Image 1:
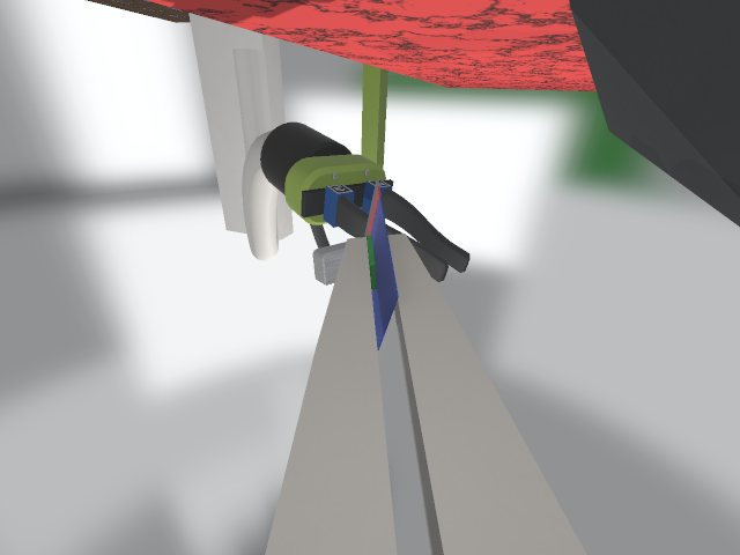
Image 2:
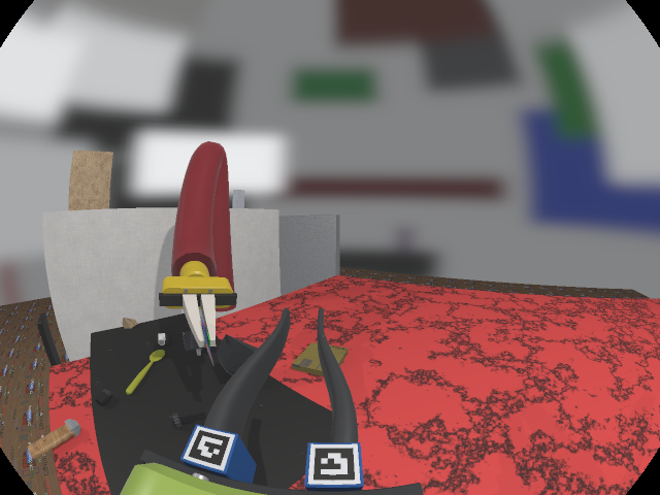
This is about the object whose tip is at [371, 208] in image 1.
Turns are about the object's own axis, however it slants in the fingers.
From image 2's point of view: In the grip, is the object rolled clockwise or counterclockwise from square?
Counterclockwise
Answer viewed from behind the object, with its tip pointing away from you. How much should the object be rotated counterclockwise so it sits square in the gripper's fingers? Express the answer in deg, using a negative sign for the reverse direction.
+13
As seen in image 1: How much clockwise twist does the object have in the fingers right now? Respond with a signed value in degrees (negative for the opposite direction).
+13
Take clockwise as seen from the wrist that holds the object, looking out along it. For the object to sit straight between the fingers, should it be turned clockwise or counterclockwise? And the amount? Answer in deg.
Counterclockwise, 13°
